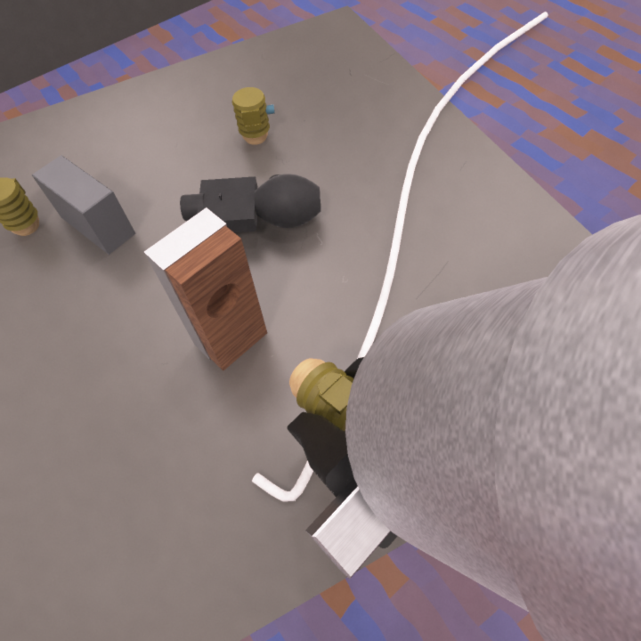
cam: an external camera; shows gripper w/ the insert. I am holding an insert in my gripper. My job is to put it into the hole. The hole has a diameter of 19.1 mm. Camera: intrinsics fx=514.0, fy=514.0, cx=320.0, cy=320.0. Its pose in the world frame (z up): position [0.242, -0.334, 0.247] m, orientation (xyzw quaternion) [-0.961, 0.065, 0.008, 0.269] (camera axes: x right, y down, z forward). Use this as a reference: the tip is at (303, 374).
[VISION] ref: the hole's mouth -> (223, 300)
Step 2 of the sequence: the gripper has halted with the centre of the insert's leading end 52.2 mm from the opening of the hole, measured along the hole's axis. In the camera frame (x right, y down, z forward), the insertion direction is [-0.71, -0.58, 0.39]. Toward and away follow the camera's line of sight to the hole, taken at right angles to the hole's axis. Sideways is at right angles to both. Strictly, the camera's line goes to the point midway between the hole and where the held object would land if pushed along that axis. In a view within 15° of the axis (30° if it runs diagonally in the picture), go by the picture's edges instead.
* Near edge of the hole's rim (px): (214, 292)
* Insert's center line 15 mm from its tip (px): (327, 394)
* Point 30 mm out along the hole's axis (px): (267, 340)
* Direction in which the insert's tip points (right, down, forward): [-0.68, -0.48, 0.56]
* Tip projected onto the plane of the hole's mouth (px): (224, 303)
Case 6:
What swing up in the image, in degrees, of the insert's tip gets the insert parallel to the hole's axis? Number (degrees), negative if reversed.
2.3
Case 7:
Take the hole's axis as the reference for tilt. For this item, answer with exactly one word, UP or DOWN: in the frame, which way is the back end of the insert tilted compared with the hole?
UP
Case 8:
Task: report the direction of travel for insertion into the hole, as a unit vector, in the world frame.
[-0.62, 0.79, 0.00]
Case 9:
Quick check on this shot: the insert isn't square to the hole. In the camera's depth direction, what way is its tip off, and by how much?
Away from the camera, 10.9°
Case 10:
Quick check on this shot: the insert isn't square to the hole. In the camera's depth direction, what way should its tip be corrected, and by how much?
Toward the camera, 10.9°
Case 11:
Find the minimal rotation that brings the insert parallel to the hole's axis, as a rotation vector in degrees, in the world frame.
[9, 7, 1]
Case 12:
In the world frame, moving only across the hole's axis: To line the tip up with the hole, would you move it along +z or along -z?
+z
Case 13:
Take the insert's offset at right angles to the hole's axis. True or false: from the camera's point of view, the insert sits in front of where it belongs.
False
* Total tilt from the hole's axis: 11.1 deg
